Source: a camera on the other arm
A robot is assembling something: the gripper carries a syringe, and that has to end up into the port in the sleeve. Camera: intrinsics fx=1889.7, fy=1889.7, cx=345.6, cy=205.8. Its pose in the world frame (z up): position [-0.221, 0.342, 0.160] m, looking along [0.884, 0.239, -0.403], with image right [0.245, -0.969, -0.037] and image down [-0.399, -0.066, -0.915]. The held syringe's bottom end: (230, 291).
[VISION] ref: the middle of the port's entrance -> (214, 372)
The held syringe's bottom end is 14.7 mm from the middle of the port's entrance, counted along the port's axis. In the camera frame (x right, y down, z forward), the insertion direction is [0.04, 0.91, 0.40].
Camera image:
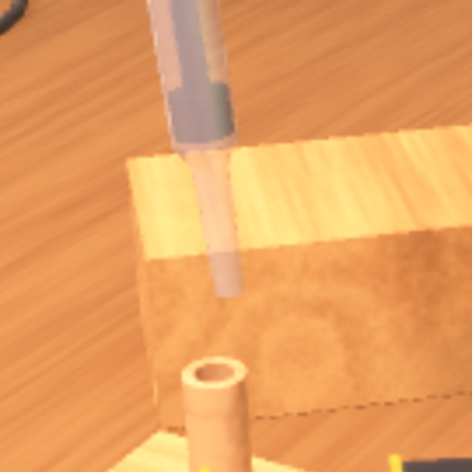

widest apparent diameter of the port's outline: 41 px
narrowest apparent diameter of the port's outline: 20 px
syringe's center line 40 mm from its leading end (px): (184, 11)
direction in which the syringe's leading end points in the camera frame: [0.13, 0.93, 0.34]
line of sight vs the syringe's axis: 67.8 deg
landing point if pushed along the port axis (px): (236, 384)

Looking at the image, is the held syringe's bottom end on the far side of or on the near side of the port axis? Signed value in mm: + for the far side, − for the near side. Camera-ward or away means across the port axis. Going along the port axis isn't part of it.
-4

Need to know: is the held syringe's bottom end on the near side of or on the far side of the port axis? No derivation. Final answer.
near side

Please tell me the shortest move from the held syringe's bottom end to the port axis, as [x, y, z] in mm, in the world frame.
[2.7, 4.3, 0.0]

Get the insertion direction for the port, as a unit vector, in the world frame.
[0.00, 0.00, -1.00]

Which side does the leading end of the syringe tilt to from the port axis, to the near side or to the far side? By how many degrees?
near side, 3.9 deg

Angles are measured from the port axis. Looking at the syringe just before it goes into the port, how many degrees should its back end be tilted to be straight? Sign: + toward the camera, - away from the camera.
+3.9°
